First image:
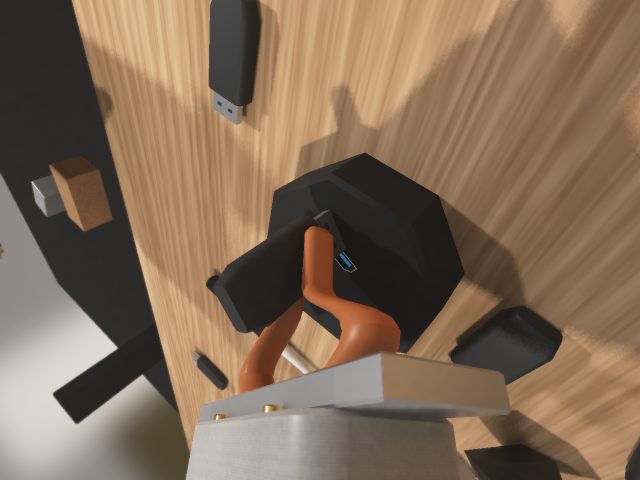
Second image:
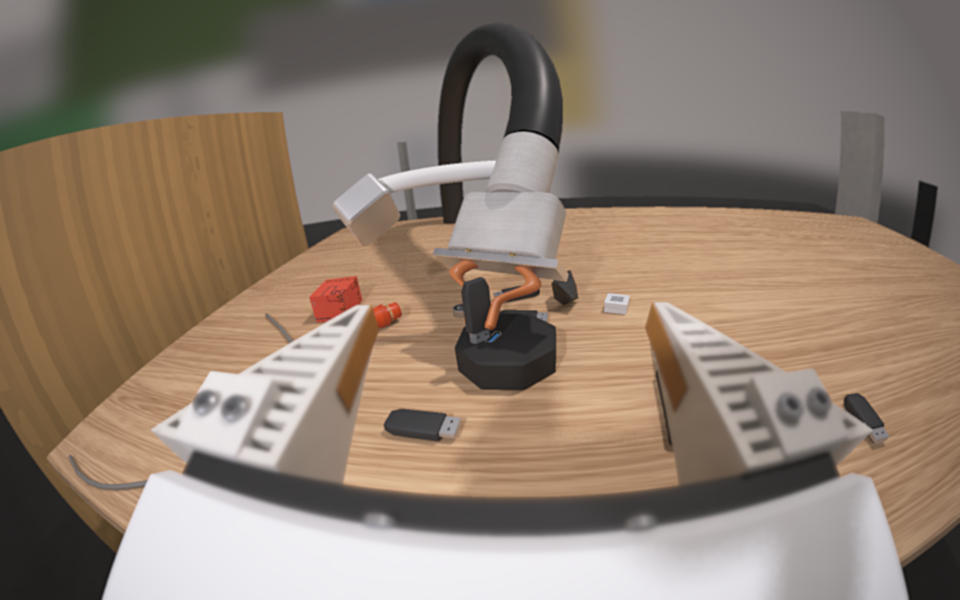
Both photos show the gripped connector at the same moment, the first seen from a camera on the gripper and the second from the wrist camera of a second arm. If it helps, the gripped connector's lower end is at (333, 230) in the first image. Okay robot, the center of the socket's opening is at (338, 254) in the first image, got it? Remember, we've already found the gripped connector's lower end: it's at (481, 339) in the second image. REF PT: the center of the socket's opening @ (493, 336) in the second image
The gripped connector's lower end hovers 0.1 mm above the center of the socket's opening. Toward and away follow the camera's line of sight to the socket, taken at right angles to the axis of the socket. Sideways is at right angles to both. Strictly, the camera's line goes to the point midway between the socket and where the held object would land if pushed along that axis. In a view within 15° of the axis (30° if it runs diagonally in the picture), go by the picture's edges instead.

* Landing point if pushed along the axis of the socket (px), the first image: (333, 229)
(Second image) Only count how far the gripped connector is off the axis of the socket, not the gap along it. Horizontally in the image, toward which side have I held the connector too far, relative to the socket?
The left.
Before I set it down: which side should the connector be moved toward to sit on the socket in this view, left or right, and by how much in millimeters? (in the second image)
Right, 9 millimeters
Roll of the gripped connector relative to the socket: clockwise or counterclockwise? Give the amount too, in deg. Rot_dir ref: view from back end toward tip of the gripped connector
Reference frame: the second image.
24 degrees clockwise
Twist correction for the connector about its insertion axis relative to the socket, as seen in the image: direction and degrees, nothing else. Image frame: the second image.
counterclockwise 24°
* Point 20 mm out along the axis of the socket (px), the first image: (300, 287)
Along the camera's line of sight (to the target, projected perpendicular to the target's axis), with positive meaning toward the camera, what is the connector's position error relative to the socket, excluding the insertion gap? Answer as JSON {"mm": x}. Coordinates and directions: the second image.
{"mm": 3}
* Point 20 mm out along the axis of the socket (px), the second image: (491, 310)
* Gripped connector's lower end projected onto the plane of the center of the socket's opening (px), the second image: (481, 340)
